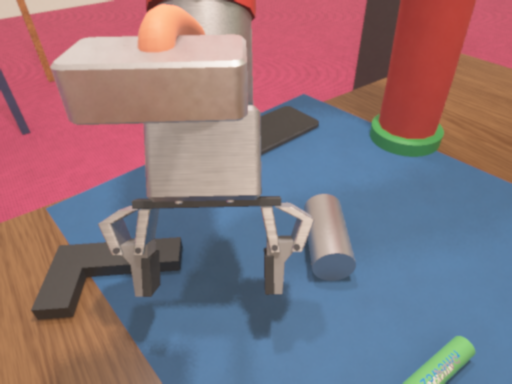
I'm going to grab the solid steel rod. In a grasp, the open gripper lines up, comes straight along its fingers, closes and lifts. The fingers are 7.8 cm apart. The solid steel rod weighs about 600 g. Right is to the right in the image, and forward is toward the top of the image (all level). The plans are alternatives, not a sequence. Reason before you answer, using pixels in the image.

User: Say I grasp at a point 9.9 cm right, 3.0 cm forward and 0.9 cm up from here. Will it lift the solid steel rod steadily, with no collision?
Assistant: Open fingertips: (290, 249) and (392, 247)
Their height above the table: 5.3 cm
Way in: clear.
Between the pads: nothing. They close 1.8 cm to the side of it.
Answer: No

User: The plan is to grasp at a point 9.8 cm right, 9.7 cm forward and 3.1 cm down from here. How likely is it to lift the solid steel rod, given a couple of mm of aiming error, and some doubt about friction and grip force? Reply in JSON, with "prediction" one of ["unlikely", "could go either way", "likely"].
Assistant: Open fingertips: (283, 224) and (363, 222)
Their height above the table: 1.2 cm
Way in: clear.
The fingers overlap it by 2.9 cm from their tips.
Width at the pads: 3.6 cm
Once gripped, the pads press on it head-on.
Weight: about 600 g
Center of mass: (327, 235)
The pads can hold that.
Answer: {"prediction": "likely"}

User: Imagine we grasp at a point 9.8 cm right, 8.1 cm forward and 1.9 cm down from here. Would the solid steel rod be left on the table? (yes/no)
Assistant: Open fingertips: (285, 227) and (370, 225)
Their height above the table: 2.5 cm
Way in: clear.
The fingers overlap it by 2.2 cm from their tips.
Width at the pads: 3.5 cm
Once gripped, the pads press on it about 5° from head-on.
Weight: about 600 g
Center of mass: (327, 235)
The pads can hold that.
Answer: no

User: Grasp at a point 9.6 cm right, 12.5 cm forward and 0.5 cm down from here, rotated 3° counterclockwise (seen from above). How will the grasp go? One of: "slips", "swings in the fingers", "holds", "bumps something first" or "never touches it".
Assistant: Open fingertips: (280, 186) and (359, 181)
Their height above the table: 3.9 cm
Way in: clear.
Between the pads: nothing. They close 0.9 cm short of it.
Answer: never touches it

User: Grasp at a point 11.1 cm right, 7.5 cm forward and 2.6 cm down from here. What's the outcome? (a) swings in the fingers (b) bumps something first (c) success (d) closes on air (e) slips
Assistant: Open fingertips: (298, 236) and (383, 235)
Their height above the table: 1.7 cm
Way in: clear.
The fingers overlap it by 3.1 cm from their tips.
Width at the pads: 3.5 cm
Once gripped, the pads press on it head-on.
Weight: about 600 g
Center of mass: (327, 235)
The pads can hold that.
Answer: c
